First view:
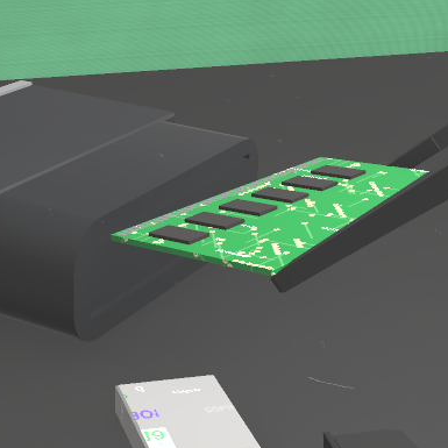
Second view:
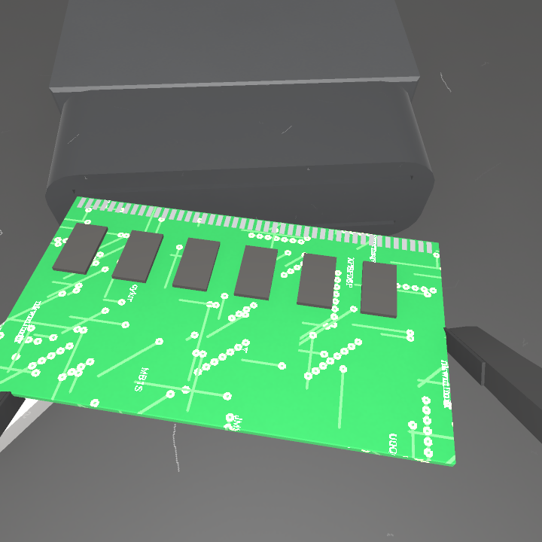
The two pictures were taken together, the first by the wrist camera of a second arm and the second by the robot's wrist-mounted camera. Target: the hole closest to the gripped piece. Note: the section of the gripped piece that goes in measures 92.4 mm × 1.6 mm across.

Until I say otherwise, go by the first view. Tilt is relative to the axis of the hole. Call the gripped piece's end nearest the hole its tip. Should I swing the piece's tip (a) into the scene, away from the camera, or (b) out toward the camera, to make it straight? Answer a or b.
b

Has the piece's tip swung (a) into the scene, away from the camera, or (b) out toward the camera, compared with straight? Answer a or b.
a

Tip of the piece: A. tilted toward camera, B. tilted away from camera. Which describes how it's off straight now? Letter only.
B

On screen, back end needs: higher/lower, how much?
Lower, 2°

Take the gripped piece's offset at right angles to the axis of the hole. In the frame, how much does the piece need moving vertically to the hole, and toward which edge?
3.3 mm, toward the bottom edge

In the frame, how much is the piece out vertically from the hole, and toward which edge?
3.3 mm, toward the top edge
